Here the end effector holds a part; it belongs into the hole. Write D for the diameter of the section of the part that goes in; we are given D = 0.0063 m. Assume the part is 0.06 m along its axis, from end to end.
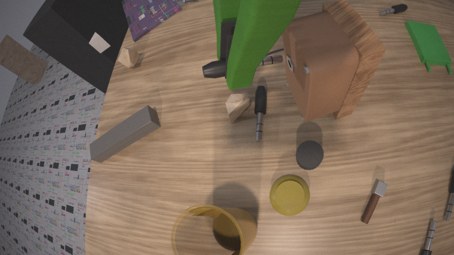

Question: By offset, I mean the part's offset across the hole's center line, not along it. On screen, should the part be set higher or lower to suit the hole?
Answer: lower
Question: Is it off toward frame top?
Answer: Yes
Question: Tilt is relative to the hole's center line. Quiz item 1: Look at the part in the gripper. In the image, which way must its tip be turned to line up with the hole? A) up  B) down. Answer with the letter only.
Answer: A
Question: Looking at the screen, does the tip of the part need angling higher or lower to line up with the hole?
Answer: Higher
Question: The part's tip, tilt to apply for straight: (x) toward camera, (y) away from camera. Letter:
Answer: x
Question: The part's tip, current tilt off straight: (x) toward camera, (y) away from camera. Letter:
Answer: y
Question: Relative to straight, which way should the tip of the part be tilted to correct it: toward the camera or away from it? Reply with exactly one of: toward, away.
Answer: toward
